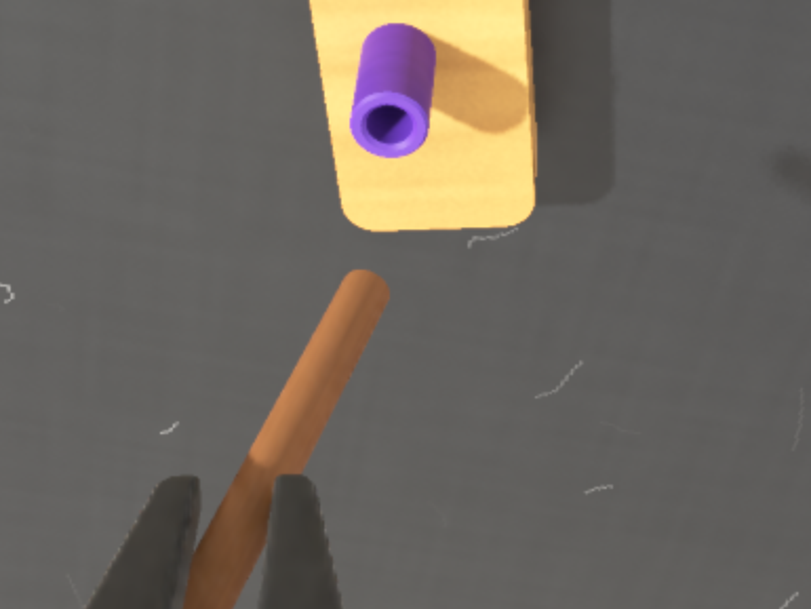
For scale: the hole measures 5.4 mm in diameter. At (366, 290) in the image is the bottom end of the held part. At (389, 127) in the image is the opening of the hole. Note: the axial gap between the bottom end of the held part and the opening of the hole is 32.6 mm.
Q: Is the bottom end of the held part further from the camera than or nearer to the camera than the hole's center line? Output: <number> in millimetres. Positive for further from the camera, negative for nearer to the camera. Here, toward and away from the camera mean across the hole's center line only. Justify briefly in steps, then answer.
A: Tip at (366, 290), hole at (389, 127)
Gap along the axis ≈ 32.6 mm
Pushed straight in, it lands at (391, 103)
Its miss has a component of 24.3 px nearer to the camera
Scale that way ≈ 7.31 px/mm
Offset = 24.3 / 7.31 = 3.3 mm
Answer: -3.3
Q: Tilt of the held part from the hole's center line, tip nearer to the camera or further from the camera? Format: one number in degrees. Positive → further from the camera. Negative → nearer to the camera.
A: 3
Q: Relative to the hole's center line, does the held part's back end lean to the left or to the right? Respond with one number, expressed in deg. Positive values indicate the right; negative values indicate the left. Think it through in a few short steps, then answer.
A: Tip at (366, 290)
30 mm back along its center line: (261, 489)
If it were straight, that would be at (335, 515)
The difference has a component of 77.4 px to the left
At about 11.66 px/mm, that's 77.4 / 11.66 = 6.6 mm
Its back end leans asin(6.6 / 30) = 13° that way, so its tip points to the right
Answer: -13
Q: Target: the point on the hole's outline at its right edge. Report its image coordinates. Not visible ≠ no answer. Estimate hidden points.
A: (412, 130)
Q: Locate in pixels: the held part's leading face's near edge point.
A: (368, 270)
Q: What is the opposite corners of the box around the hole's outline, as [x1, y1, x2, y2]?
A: [365, 107, 412, 146]
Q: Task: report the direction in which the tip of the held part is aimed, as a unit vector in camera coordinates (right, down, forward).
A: [0.26, -0.61, 0.75]
